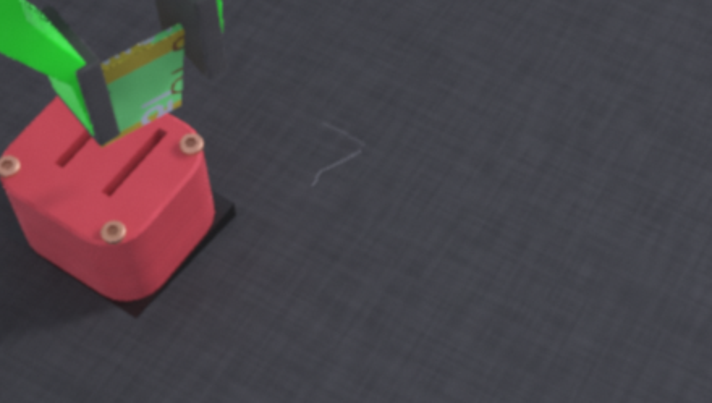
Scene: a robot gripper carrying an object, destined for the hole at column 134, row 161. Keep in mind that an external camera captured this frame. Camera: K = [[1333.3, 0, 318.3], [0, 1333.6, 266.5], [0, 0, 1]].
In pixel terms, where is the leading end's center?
[139, 123]
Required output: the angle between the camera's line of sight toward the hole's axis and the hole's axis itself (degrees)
35
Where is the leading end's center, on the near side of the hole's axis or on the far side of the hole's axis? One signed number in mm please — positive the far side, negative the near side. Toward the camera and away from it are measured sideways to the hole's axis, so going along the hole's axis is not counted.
-4.5
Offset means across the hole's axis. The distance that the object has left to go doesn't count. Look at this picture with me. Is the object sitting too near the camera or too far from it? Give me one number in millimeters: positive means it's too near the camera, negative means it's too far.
+4.5 mm
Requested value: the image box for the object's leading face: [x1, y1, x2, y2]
[96, 100, 180, 148]
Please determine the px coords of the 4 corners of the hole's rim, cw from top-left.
[159, 127], [168, 132], [110, 197], [100, 191]
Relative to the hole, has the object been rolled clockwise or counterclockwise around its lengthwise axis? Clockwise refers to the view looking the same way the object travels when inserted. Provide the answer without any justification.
Clockwise
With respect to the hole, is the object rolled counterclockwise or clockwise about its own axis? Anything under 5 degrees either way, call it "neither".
Clockwise
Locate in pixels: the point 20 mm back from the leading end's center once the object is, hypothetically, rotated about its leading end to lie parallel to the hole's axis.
[126, 75]
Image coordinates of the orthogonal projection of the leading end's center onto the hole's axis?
[121, 113]
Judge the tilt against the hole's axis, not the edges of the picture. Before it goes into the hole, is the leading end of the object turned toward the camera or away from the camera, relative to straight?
away
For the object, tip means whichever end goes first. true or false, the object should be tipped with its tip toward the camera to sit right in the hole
true
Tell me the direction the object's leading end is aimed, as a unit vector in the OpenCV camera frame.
[-0.12, 0.46, 0.88]
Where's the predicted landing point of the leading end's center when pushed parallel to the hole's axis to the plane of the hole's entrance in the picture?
[151, 171]
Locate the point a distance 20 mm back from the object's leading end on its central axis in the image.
[139, 77]
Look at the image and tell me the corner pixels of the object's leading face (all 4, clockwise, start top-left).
[96, 142], [176, 100], [180, 105], [101, 148]
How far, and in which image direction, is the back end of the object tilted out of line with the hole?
8° to the right
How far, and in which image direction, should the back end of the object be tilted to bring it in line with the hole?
8° to the left
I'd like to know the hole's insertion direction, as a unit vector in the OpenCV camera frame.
[0.03, 0.49, 0.87]
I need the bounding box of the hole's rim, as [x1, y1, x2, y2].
[100, 127, 168, 197]
